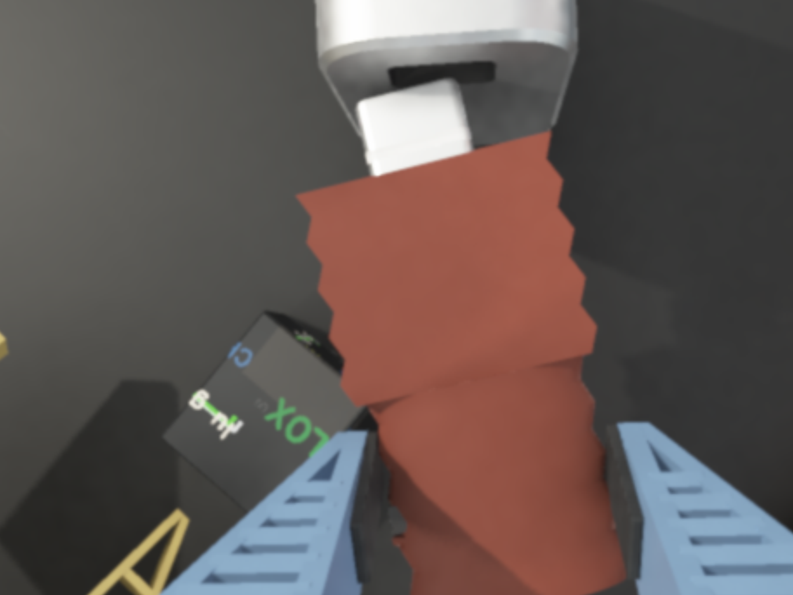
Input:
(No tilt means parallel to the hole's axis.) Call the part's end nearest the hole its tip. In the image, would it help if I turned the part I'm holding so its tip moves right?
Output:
Yes
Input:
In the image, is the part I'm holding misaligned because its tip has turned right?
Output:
No
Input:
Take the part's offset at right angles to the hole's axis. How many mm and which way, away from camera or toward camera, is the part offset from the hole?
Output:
3 mm away from the camera.
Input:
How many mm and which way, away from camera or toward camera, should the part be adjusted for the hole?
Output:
3 mm toward the camera.
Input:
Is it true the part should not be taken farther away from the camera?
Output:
Yes
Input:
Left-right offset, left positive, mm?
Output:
6 mm
